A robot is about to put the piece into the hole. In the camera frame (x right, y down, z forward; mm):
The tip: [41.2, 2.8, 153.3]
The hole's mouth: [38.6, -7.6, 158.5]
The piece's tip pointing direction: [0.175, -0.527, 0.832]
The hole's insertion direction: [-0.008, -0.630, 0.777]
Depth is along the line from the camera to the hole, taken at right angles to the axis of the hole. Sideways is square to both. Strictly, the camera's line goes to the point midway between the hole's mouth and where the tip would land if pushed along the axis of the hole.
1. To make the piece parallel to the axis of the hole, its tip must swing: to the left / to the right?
Left

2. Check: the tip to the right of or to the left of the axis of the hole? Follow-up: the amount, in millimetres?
0 mm

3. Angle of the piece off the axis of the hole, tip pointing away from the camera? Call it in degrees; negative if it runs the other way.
+10

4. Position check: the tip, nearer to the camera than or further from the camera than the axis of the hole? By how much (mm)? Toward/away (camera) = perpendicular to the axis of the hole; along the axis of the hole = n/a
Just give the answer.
Further, 5 mm
